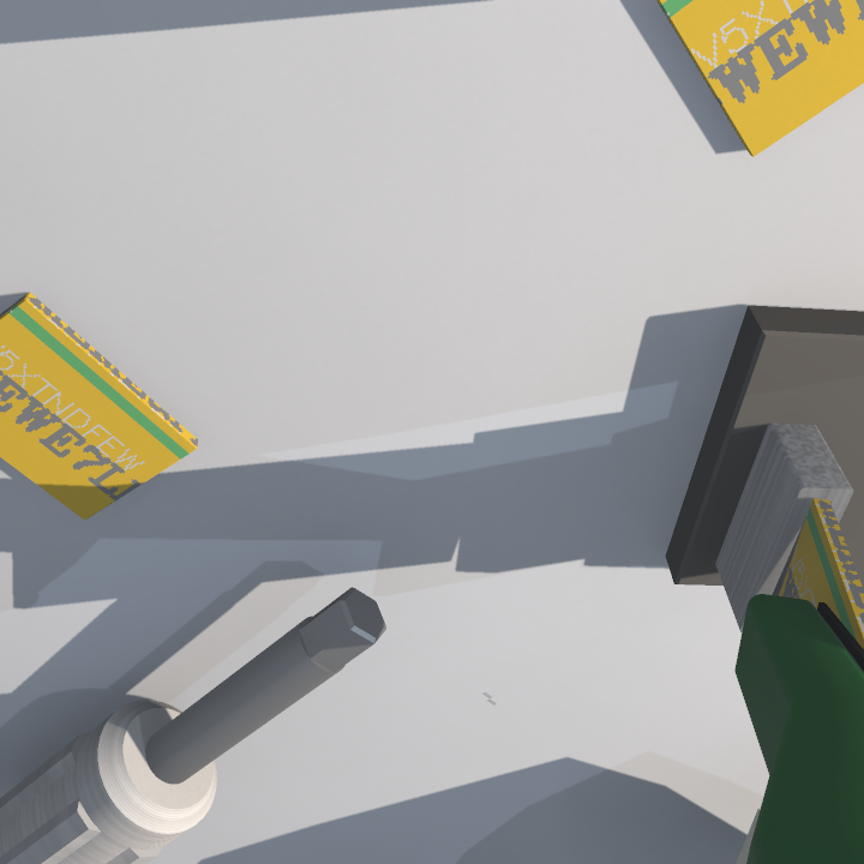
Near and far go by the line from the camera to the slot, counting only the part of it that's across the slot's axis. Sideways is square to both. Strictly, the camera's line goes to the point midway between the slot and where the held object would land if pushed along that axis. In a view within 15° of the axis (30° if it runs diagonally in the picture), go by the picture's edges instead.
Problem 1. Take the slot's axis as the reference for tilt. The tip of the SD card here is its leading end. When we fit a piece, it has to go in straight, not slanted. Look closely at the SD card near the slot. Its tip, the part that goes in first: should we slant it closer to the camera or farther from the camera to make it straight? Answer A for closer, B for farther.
A
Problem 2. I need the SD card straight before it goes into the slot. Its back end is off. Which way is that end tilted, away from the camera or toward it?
Toward the camera.
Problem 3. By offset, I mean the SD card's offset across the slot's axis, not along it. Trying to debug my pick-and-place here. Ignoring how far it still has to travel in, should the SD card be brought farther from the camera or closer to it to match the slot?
Farther
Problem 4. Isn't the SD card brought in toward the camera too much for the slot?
Yes
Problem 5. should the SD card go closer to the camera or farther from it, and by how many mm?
farther from the camera, 1.2 mm
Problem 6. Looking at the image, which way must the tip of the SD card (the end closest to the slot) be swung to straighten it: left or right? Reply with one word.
left
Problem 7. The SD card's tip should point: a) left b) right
a
